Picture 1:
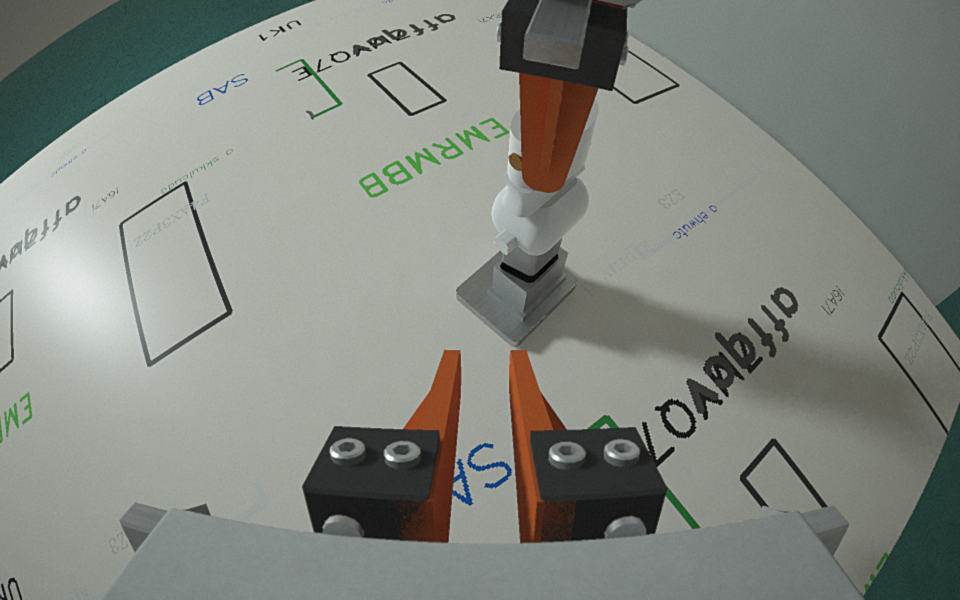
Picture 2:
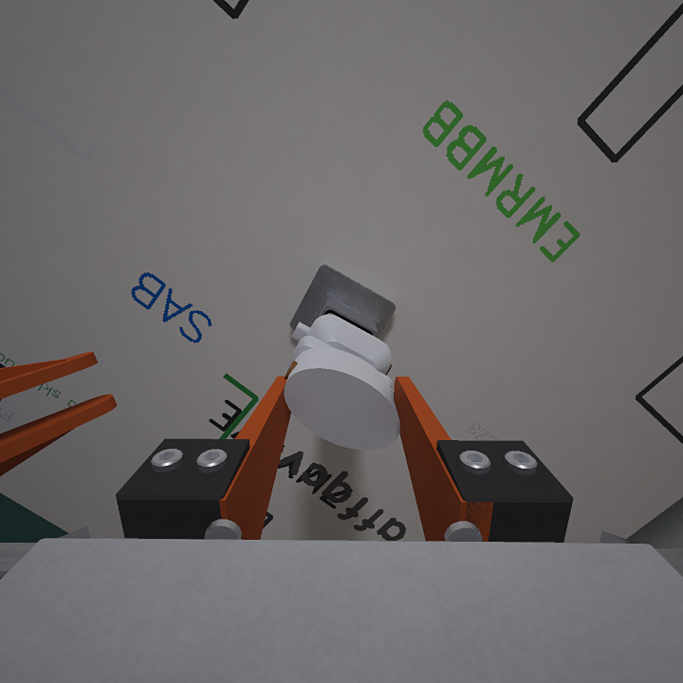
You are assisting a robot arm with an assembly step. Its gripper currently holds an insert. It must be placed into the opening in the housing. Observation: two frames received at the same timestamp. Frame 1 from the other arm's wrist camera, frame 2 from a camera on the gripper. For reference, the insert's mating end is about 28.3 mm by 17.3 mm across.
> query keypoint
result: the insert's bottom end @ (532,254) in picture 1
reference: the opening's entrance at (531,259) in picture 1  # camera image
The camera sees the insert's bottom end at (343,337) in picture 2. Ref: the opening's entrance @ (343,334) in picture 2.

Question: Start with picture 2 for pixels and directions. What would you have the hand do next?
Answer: It's lined up and straight, so guide it straight in.
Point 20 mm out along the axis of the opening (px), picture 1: (536,234)
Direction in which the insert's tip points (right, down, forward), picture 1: [-0.01, 0.49, 0.87]
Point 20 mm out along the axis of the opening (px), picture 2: (343,345)
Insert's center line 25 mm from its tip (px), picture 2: (343,351)
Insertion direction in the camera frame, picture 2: [0.01, -0.28, 0.96]
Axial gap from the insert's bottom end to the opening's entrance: 4.3 mm
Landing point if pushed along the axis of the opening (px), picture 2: (343,335)
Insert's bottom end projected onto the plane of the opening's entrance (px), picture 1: (532,259)
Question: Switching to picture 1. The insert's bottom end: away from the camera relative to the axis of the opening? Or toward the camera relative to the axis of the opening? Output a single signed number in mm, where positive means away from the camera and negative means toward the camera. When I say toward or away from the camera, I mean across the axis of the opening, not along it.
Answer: 0.2
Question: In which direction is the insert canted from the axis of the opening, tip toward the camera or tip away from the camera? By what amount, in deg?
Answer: 0 degrees
